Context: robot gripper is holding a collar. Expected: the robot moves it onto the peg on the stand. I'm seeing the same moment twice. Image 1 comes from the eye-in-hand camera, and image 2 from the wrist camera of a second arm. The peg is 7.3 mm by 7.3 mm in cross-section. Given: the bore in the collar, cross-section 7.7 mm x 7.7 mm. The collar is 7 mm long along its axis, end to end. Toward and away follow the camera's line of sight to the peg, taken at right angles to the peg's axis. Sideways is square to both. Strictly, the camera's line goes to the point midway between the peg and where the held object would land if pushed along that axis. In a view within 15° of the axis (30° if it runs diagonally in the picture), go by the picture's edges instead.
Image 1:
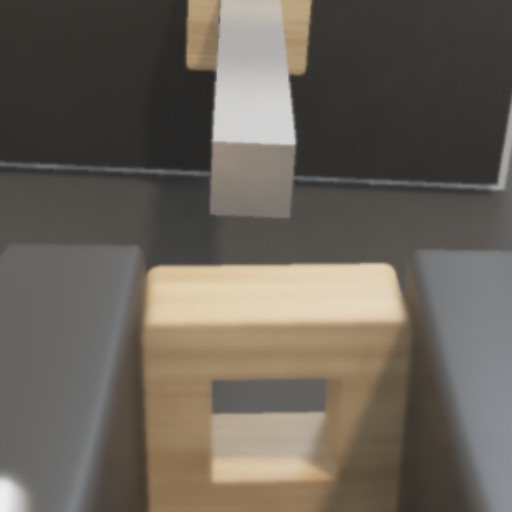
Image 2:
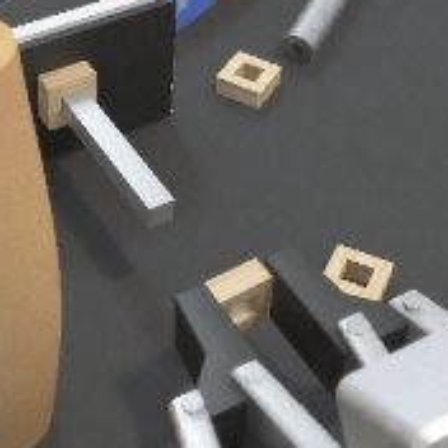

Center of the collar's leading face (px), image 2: (227, 291)
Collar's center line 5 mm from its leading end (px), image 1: (273, 411)
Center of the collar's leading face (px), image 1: (269, 366)
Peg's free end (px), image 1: (252, 180)
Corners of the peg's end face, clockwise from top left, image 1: (212, 141), (295, 145), (289, 218), (209, 214)
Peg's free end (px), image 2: (161, 214)
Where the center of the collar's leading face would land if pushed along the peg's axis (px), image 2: (164, 211)
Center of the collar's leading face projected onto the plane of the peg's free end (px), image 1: (262, 174)
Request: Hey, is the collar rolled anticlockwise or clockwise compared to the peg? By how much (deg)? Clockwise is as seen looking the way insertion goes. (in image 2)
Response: Anticlockwise, 3°
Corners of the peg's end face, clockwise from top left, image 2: (149, 208), (174, 199), (172, 219), (148, 228)
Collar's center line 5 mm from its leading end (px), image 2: (239, 305)
